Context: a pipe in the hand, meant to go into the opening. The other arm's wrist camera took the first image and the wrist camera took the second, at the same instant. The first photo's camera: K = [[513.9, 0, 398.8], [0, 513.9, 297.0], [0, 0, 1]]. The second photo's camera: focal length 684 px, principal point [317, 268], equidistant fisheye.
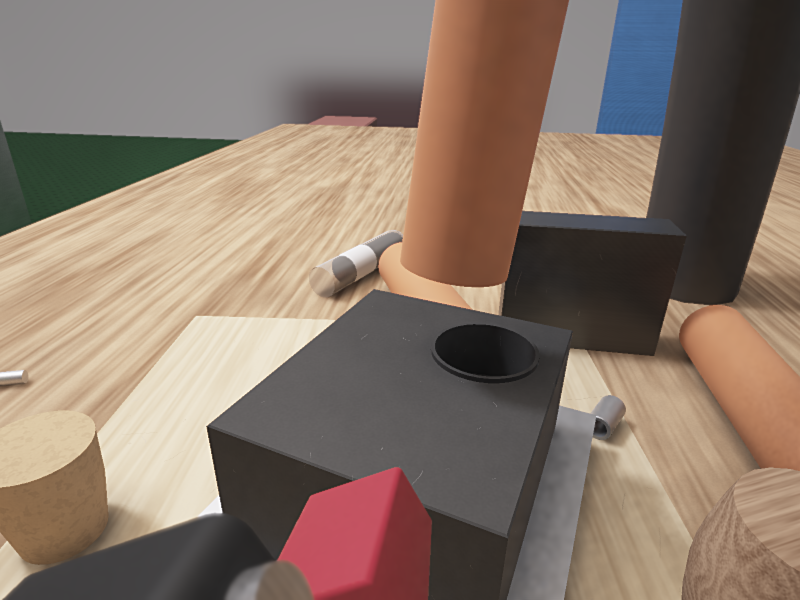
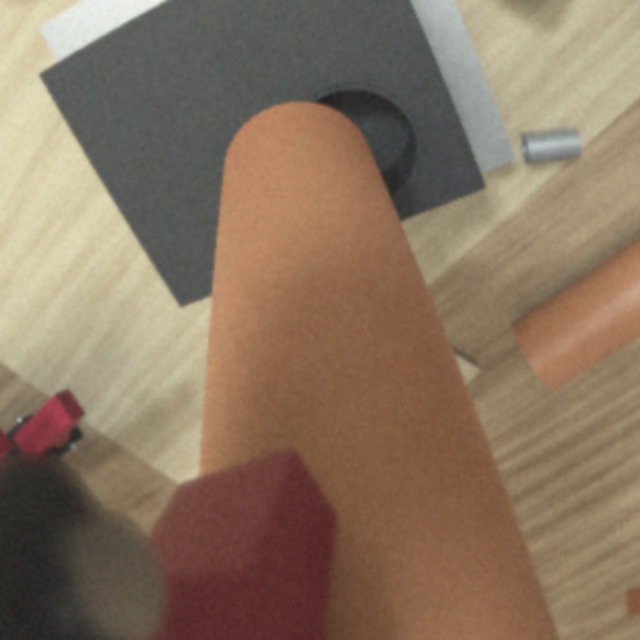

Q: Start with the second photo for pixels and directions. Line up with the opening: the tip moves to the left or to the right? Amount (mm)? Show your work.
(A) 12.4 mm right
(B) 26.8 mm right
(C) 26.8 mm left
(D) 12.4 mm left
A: Tip at [298, 173], opening at [353, 150]
Gap along the axis ≈ 30.4 mm
Pushed straight in, it lands at [307, 130]
Its miss has a component of 47.9 px to the left
Scale that way ≈ 3.86 px/mm
Offset = 47.9 / 3.86 = 12.4 mm
Final answer: A

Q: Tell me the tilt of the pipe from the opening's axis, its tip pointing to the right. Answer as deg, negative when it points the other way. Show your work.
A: Tip at [298, 173]
50 mm back along its center line: [318, 299]
If it were straight, that would be at [276, 292]
The difference has a component of 42.1 px to the right
At about 6.54 px/mm, that's 42.1 / 6.54 = 6.4 mm
Its back end leans asin(6.4 / 50) = 7° that way, so its tip points to the left
Final answer: -7

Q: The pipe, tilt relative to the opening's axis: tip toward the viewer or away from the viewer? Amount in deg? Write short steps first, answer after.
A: If it were straight, the pipe would be seen about 22° from end-on
It's seen about 23° from end-on
Its back end leans 23 - 22 = 1° away from the viewer, so its tip points toward the viewer
Final answer: 1 degree toward

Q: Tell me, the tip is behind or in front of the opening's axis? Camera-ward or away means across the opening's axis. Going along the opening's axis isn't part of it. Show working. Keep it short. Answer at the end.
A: The second photo: tip at [298, 173], opening at [353, 150]
The first photo: tip at [453, 267], opening at [484, 348]
Let g be the gap along the axis, d the offset away from the second photo's camera, and s the offset to the right in the second photo
s ≈ -12.4 mm
In the second photo it looks 4.8 mm out along the axis: 0.33 g + 0.94 d + 0.1 s = 4.8
In the first photo it looks 23.0 mm out along the axis: 0.86 g - 0.34 d + 0.38 s = 23.0
Solving: g = 30.5 mm, d = -4.3 mm
Final answer: In front
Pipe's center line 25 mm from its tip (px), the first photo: [468, 183]
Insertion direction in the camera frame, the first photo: [-0.02, 0.90, 0.43]
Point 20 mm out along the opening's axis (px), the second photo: [353, 178]
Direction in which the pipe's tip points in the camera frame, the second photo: [-0.08, -0.51, 0.86]
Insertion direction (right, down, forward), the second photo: [0.04, -0.49, 0.87]
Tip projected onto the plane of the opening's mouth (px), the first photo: [447, 353]

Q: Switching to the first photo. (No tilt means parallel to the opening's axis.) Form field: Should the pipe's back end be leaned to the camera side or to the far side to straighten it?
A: The back end should be leaned 5° to the camera side.

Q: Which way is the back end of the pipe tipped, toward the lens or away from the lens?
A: Away from the lens

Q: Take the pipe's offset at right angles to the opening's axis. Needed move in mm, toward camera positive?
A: -5.8 mm

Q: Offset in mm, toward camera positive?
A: 5.8 mm

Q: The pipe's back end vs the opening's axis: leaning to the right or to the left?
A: Right

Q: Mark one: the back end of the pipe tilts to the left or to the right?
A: right
